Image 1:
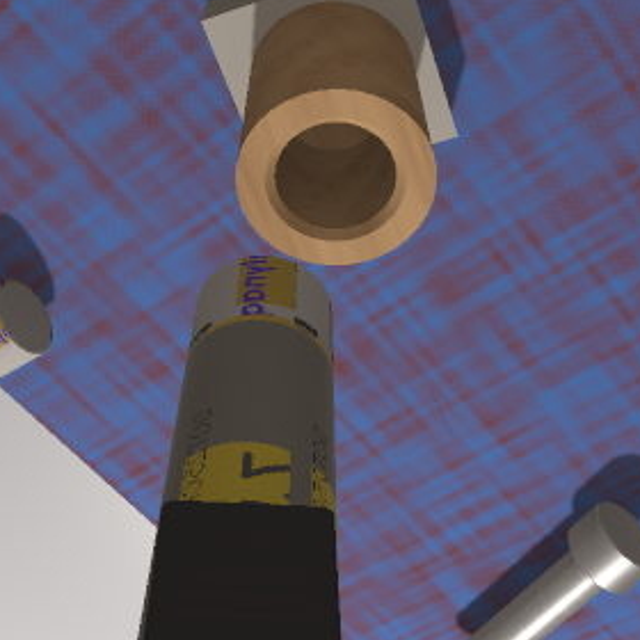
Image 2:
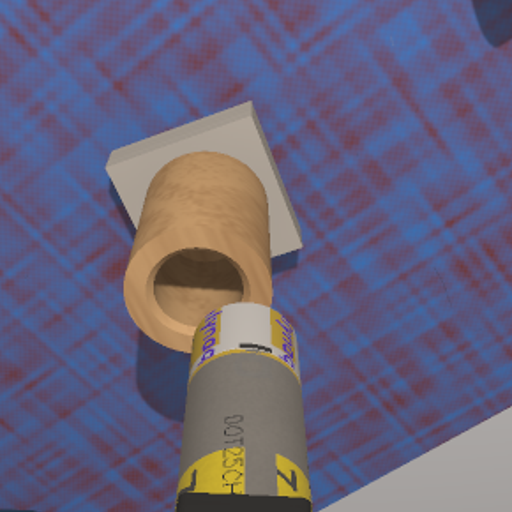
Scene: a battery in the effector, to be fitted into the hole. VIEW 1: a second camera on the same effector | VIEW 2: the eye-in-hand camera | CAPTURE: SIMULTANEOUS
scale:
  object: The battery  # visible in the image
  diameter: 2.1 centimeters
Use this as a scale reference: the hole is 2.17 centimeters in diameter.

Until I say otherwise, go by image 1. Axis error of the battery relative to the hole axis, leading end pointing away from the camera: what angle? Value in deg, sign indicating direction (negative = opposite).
0
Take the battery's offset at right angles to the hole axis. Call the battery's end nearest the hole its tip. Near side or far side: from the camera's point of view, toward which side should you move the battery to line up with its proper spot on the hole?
Near side
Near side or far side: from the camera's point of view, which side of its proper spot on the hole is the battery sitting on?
Far side
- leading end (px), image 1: [264, 311]
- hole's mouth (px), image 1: [335, 181]
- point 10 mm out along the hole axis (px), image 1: [336, 210]
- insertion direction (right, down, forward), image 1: [0.06, -0.48, 0.87]
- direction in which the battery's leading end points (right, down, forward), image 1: [0.06, -0.48, 0.87]
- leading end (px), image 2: [244, 345]
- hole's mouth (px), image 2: [198, 293]
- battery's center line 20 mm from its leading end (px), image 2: [244, 412]
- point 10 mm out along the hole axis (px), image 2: [195, 317]
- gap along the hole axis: 30.0 mm
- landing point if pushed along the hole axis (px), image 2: [245, 268]
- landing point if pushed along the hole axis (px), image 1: [271, 212]
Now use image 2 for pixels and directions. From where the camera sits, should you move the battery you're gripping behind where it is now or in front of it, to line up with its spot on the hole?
Behind
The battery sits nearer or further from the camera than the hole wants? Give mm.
Nearer, 7.5 mm.
